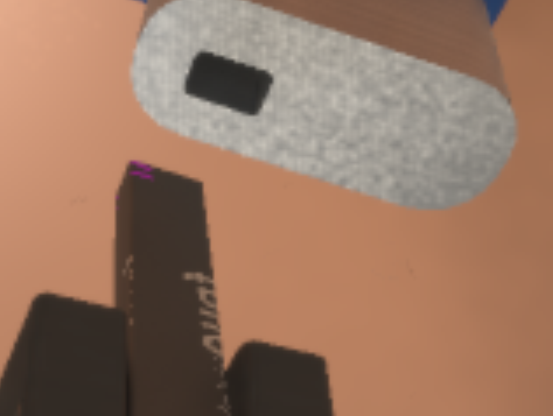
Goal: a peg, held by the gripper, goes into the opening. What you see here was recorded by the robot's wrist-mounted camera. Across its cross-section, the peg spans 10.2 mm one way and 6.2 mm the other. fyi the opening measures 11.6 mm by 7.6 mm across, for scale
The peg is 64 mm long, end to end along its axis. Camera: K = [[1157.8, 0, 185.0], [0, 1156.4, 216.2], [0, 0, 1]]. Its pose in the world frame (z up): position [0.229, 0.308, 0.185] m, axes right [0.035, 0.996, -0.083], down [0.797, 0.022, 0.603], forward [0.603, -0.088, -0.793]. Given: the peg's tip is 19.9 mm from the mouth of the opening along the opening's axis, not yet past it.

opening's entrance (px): (228, 83)
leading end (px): (159, 190)
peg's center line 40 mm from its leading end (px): (167, 377)
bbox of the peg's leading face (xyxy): [114, 158, 204, 221]
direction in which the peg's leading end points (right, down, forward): [-0.04, -0.48, 0.87]
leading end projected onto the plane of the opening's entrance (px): (173, 109)
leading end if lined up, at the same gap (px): (219, 163)
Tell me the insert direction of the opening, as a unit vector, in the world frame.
[0.00, 0.00, -1.00]
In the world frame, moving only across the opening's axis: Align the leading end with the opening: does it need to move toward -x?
yes
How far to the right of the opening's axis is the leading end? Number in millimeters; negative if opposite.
-7.2
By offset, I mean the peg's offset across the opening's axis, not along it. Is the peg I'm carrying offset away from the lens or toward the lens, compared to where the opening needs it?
It's offset away from the lens.
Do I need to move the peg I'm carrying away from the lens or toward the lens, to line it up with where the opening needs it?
I need to move it toward the lens.
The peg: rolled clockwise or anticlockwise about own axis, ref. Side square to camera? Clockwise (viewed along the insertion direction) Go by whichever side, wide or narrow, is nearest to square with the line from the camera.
clockwise
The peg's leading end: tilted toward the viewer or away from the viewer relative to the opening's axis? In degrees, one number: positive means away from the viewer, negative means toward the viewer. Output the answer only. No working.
9
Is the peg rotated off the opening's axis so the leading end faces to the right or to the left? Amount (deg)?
left, 6°
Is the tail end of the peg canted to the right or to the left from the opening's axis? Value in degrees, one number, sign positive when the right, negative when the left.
6
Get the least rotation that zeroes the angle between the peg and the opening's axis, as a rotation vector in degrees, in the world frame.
[7, 8, 0]
